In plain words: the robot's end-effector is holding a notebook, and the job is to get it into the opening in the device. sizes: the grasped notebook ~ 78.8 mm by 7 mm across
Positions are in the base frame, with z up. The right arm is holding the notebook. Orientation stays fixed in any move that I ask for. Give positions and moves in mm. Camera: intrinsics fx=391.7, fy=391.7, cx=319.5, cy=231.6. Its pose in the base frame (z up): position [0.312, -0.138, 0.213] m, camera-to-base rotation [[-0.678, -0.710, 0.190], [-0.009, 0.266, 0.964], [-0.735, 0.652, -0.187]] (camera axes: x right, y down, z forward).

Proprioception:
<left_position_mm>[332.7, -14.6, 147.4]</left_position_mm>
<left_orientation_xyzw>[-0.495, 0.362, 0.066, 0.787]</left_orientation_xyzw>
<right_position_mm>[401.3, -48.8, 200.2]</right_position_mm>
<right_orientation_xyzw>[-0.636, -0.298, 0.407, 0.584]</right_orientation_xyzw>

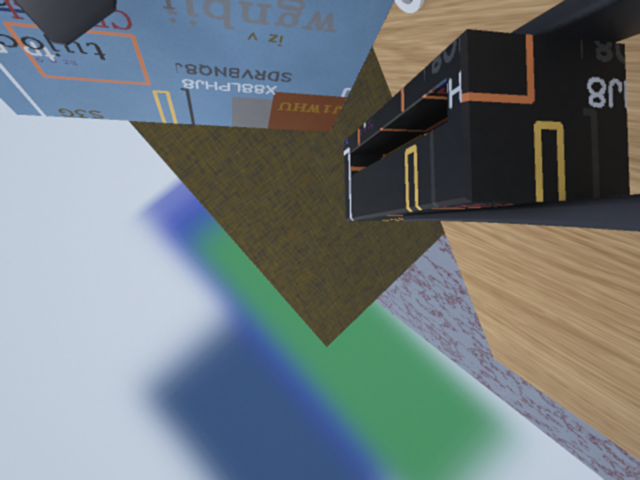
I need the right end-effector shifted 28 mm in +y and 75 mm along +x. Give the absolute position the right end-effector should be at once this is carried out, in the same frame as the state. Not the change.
[476.3, -20.8, 200.2]
